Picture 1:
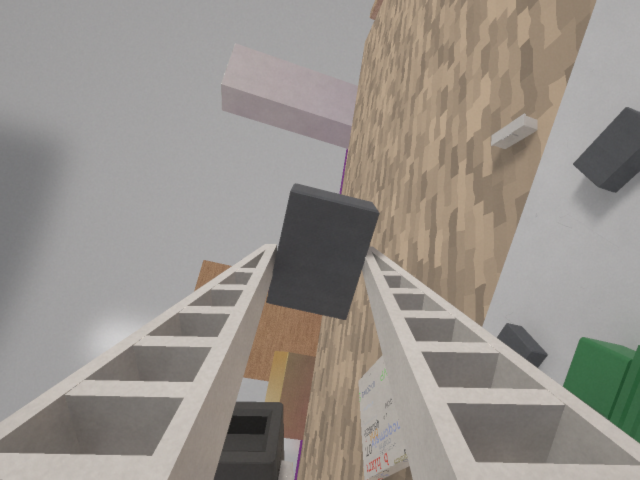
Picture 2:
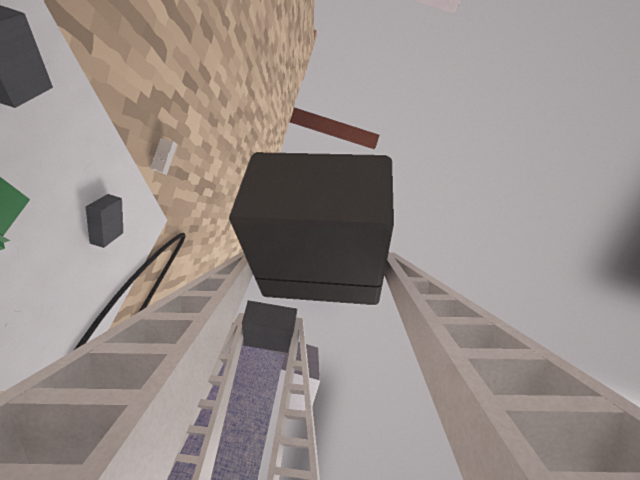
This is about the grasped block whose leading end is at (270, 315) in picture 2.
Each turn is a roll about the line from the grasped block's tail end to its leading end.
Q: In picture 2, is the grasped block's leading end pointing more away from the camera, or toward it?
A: toward
